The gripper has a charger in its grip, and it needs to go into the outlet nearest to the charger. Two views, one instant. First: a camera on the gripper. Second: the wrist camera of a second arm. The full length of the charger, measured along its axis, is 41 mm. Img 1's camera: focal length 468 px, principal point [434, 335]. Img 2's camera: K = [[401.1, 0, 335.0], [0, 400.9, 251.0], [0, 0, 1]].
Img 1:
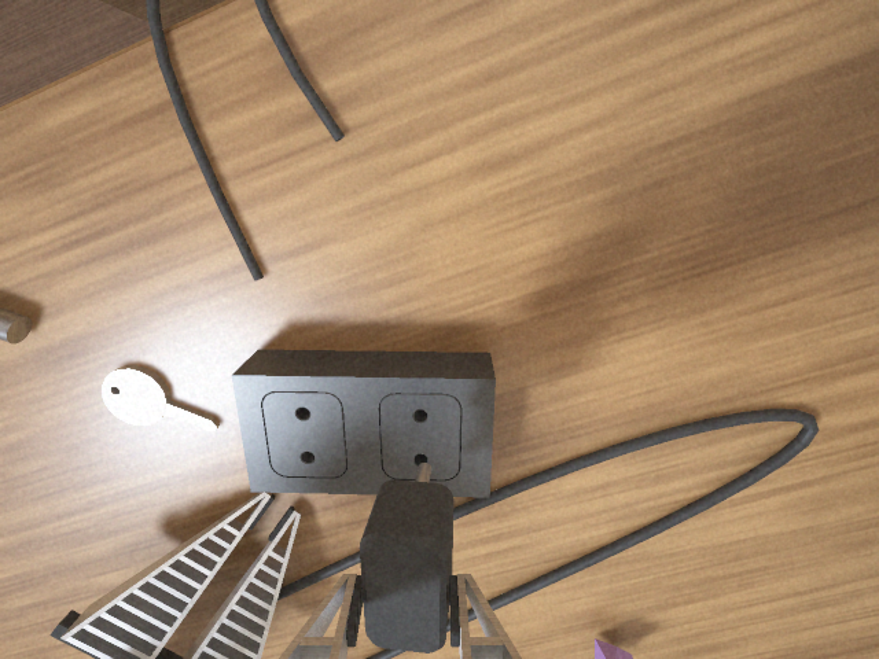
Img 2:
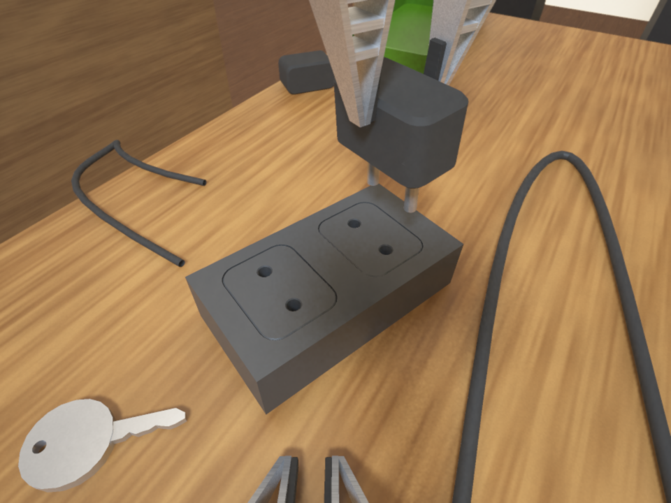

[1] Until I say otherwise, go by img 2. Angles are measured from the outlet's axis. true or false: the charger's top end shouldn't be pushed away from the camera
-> false
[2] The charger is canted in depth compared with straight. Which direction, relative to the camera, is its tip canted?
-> Away from the camera
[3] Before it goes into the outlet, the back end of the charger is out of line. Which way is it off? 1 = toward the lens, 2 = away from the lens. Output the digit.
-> 1
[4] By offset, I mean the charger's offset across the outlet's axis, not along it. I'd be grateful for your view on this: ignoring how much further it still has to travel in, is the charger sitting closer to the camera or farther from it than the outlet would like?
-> closer
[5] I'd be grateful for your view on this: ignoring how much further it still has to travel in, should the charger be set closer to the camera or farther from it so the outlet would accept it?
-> farther
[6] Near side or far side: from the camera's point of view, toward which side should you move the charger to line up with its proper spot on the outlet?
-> Far side
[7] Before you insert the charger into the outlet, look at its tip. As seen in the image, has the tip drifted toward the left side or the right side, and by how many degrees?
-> The right side, 3 degrees
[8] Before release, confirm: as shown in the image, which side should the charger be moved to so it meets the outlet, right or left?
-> Left
